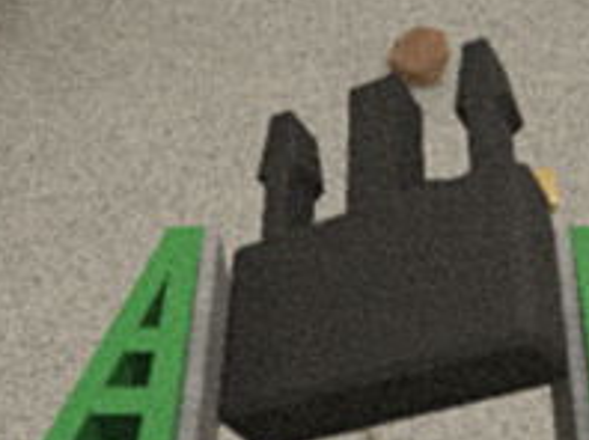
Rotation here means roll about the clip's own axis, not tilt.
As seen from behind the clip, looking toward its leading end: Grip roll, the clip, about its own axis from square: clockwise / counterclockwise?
counterclockwise
